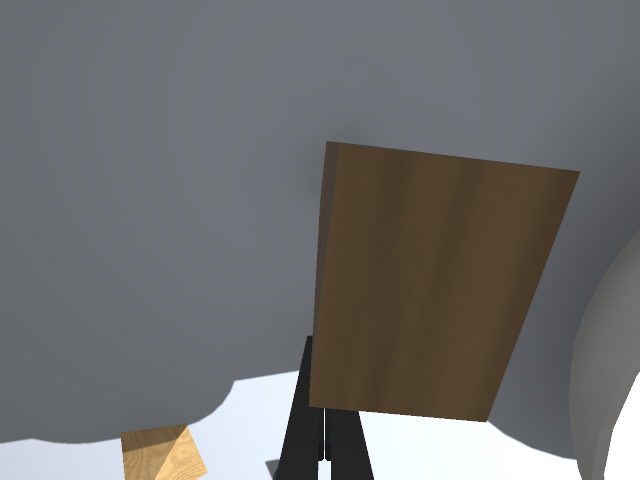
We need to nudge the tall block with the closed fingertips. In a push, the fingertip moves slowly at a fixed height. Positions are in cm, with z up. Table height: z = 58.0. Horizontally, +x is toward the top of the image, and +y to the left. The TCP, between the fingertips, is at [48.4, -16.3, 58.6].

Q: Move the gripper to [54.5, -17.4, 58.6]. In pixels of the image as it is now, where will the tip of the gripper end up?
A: [357, 190]

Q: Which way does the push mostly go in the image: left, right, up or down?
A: up

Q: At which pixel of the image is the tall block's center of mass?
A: [358, 197]

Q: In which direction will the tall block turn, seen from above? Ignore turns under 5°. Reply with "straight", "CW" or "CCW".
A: CCW
